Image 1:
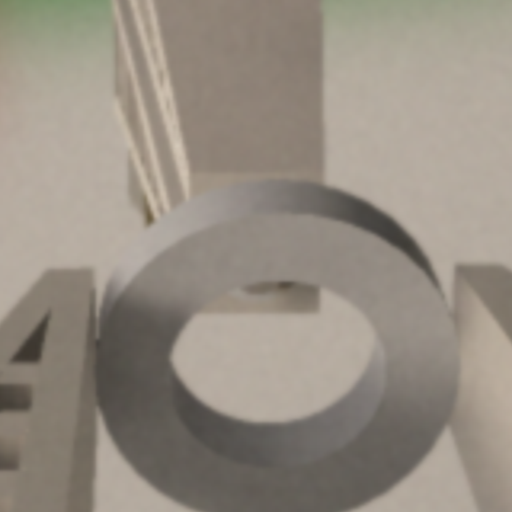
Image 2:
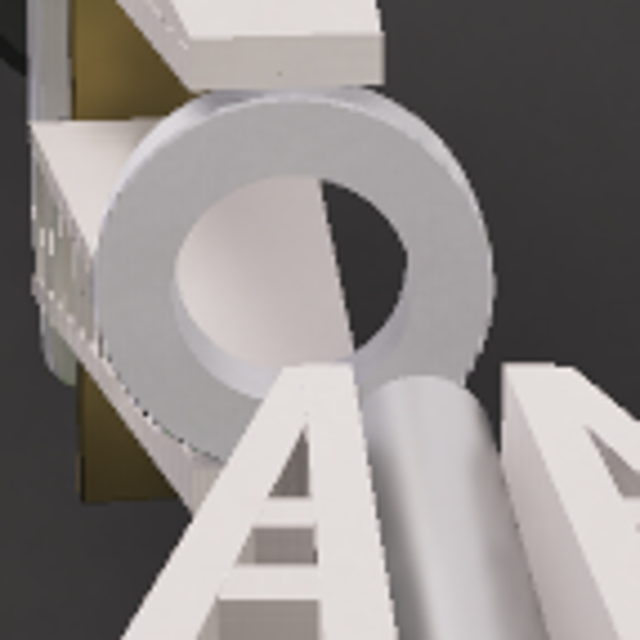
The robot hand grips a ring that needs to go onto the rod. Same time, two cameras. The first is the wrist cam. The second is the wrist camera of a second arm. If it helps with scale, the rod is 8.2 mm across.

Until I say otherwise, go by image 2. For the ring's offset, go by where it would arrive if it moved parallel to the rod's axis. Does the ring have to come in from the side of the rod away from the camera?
No
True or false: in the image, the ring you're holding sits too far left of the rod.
True
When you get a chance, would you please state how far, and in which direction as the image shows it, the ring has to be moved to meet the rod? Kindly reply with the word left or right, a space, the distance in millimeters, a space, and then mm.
right 6.5 mm
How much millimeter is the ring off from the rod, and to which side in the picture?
6.5 mm to the left
